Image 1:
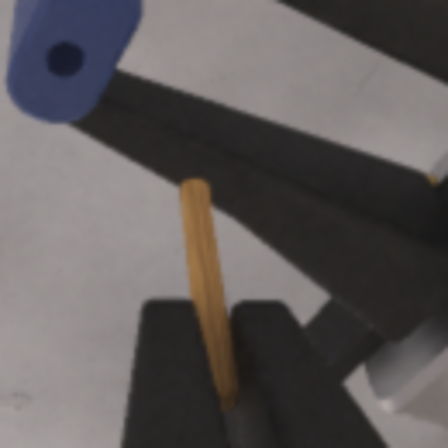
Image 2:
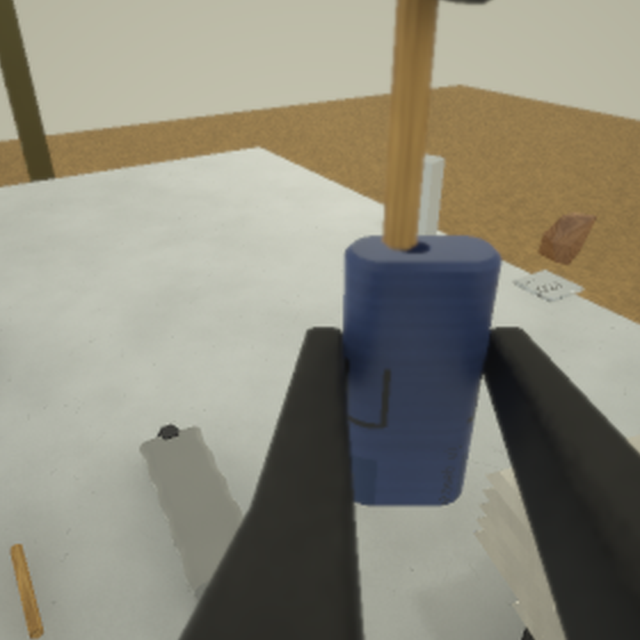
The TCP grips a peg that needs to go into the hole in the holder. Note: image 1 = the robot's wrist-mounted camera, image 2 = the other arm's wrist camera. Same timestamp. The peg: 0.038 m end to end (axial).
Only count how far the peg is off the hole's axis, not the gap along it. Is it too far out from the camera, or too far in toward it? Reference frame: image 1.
Too far out from the camera, 16 mm.
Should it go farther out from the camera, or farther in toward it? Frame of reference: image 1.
Farther in toward the camera, 16 mm.
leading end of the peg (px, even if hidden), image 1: (193, 188)
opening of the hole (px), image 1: (65, 60)
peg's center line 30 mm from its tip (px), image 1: (214, 349)
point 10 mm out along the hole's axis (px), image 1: (63, 101)
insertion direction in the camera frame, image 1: [0.01, -0.70, 0.71]
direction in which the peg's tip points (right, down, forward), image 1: [0.02, -0.70, 0.72]
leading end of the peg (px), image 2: (399, 245)
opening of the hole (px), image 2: (413, 246)
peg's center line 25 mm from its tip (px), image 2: (417, 6)
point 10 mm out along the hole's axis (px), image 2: (418, 185)
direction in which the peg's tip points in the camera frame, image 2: [0.00, 0.86, 0.51]
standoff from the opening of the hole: 9 mm
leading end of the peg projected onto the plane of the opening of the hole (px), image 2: (394, 314)
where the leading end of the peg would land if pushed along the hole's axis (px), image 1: (188, 148)
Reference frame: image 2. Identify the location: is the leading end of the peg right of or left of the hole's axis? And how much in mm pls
left, 2 mm
